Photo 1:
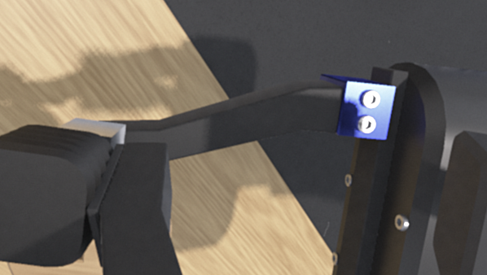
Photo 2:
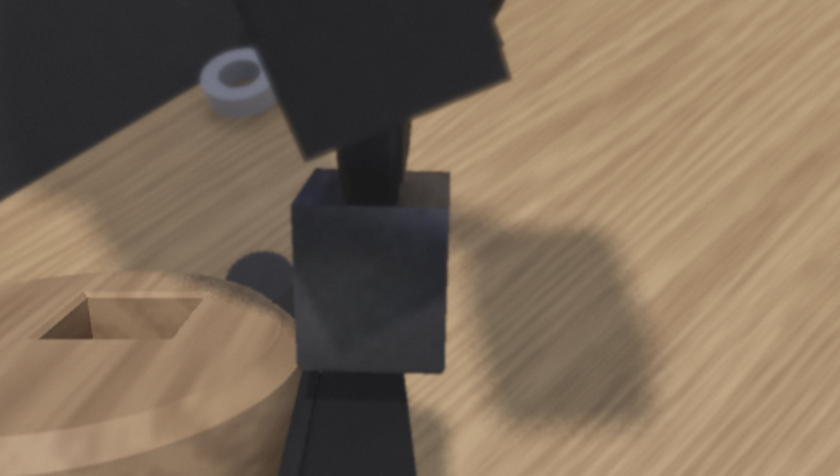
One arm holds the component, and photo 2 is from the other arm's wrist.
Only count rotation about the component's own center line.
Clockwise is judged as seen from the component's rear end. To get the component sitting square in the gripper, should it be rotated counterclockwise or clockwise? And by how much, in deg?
counterclockwise, 8°
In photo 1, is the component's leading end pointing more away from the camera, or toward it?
away
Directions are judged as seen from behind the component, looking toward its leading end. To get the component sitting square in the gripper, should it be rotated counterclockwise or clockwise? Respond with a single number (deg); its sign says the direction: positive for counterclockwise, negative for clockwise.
8
